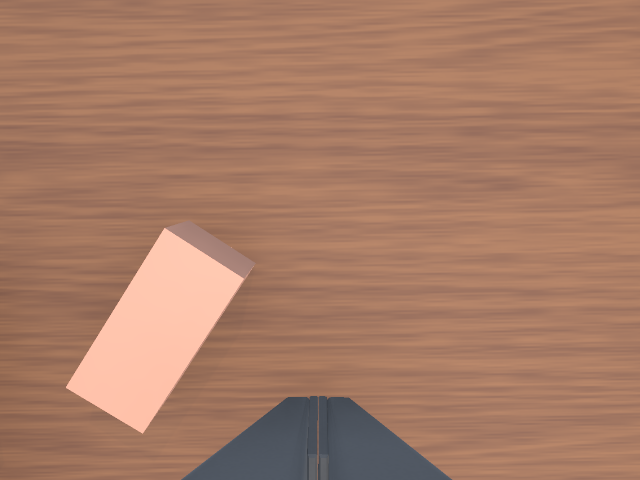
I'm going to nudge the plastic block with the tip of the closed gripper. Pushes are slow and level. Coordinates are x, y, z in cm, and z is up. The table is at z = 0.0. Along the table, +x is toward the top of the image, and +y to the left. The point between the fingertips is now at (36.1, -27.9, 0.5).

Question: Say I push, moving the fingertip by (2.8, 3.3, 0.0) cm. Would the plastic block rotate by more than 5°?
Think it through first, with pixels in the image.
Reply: The push goes from (318, 409) to (195, 310).
In the image, it goes mostly left.
The center of mass is at (167, 321). Projected to the push's height, it's at (172, 316).
The push's line passes above the center of mass.
Pushing left, above the center of mass, turns it counterclockwise.
Answer: Yes.
